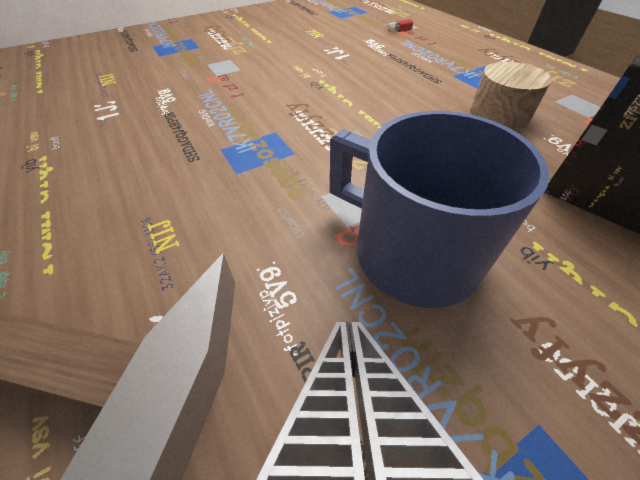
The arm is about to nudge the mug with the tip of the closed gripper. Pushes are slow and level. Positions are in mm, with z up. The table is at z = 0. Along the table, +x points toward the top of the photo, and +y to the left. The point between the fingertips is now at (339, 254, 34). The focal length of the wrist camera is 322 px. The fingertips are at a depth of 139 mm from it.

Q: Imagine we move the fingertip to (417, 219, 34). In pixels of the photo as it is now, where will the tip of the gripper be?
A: (400, 206)

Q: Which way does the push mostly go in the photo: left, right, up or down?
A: up

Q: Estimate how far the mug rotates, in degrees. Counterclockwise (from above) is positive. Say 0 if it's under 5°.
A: -18
